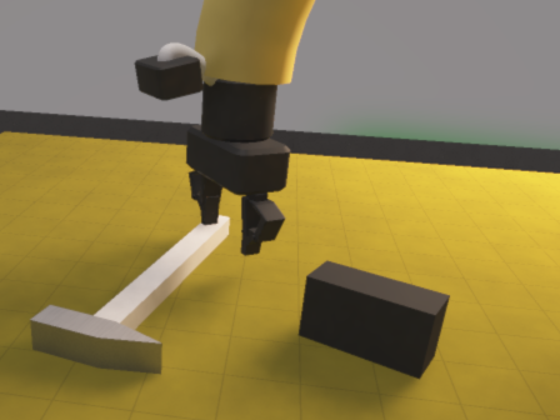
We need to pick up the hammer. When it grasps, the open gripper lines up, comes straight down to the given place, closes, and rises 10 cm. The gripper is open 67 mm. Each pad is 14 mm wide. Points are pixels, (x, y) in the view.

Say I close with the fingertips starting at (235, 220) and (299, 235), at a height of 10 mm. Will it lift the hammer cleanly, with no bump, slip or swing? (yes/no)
no
